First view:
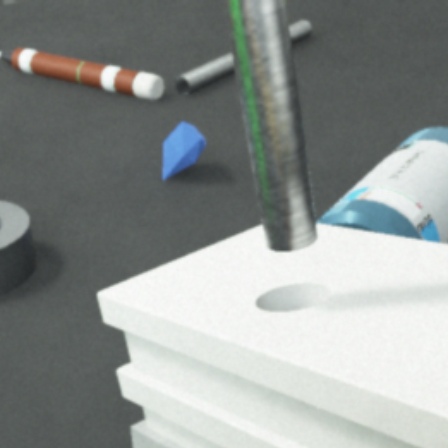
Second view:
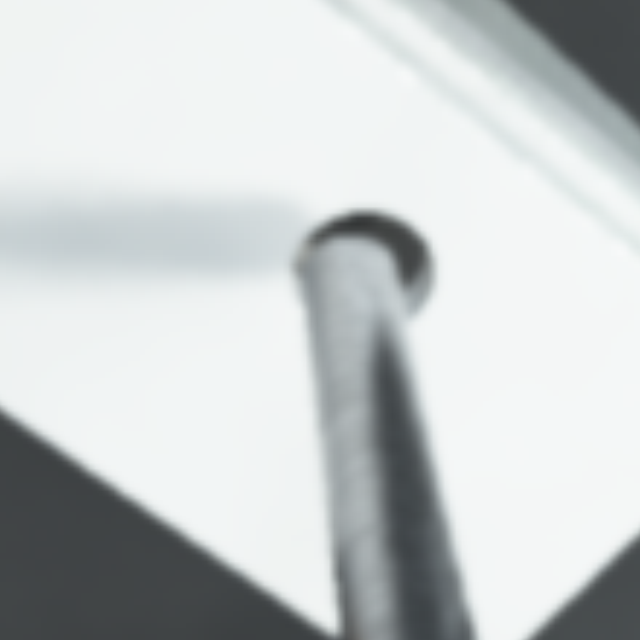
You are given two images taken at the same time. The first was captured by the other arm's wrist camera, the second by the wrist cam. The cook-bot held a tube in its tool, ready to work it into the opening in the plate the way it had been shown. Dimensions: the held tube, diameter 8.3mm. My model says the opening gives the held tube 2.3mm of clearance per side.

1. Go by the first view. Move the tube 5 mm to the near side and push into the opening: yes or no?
No. That move goes the wrong way. Swing the tube's tail end 7° to the far side, pivoting on its tip. Shift the tube 5 mm to the far side. Then slide it straight in.
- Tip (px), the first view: (291, 240)
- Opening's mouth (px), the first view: (292, 297)
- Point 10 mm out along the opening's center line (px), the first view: (284, 240)
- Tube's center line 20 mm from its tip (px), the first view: (271, 113)
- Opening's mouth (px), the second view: (363, 275)
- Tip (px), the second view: (349, 284)
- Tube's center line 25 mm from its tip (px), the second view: (369, 406)
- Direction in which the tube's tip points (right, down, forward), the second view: [-0.13, -0.34, 0.93]
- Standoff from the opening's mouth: 11 mm
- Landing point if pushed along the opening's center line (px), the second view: (340, 223)
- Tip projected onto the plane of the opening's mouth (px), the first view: (301, 307)
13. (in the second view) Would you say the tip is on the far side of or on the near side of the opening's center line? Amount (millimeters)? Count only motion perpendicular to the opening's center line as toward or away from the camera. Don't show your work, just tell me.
5 mm to the near side
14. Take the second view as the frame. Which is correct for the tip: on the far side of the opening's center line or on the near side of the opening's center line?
Near side
